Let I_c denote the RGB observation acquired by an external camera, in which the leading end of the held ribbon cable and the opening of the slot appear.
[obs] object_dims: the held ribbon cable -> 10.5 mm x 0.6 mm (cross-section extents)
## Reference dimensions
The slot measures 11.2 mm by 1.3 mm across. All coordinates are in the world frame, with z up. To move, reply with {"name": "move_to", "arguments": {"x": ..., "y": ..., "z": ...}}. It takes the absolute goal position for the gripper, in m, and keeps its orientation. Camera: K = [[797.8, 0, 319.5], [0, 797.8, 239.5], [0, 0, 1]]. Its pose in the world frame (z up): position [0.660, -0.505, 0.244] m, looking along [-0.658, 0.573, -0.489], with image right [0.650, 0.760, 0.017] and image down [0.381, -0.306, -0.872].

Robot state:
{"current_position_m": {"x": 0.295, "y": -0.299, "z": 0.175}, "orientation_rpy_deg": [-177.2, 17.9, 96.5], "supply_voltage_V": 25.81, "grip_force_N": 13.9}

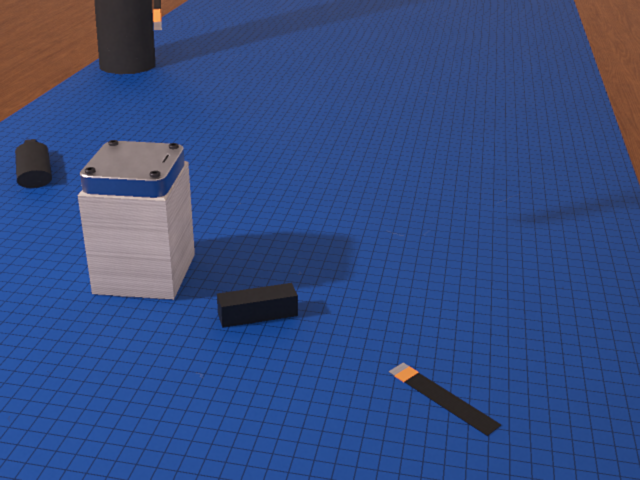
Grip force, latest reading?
13.9 N
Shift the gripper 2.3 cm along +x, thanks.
{"name": "move_to", "arguments": {"x": 0.318, "y": -0.299, "z": 0.175}}
